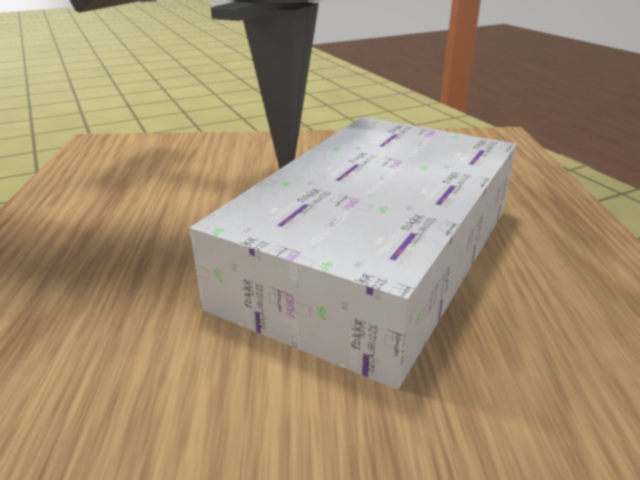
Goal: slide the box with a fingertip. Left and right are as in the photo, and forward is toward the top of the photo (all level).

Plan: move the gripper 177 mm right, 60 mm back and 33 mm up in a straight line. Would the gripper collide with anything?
Yes
